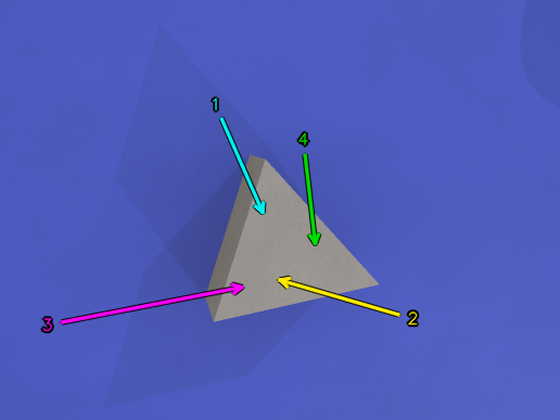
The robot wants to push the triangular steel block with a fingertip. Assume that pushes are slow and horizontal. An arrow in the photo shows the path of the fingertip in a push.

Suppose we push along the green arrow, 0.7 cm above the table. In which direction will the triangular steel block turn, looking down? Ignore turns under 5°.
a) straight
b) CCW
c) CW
c
